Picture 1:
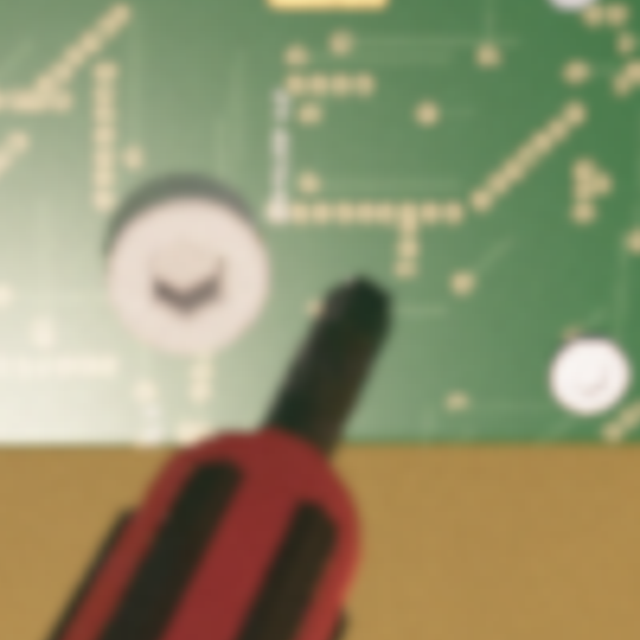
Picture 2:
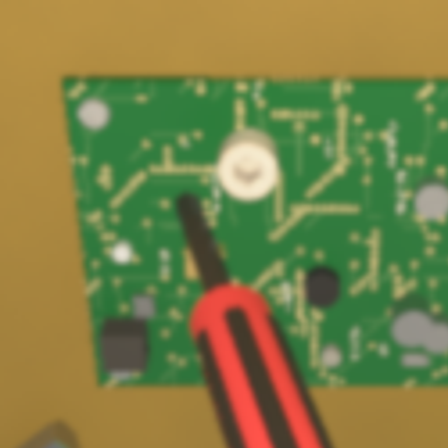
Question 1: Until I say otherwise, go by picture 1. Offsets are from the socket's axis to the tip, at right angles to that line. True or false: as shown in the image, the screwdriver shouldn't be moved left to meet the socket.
False
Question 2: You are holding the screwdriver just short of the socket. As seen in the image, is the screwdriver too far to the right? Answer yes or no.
Yes
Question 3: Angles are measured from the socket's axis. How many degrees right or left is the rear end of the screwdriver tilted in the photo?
13° left.
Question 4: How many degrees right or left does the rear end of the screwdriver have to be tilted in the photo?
13° right.
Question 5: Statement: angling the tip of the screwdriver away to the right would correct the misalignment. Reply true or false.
false
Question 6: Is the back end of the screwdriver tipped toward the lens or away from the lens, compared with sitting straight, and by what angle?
Toward the lens, 4°
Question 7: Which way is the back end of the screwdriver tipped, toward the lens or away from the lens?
Toward the lens
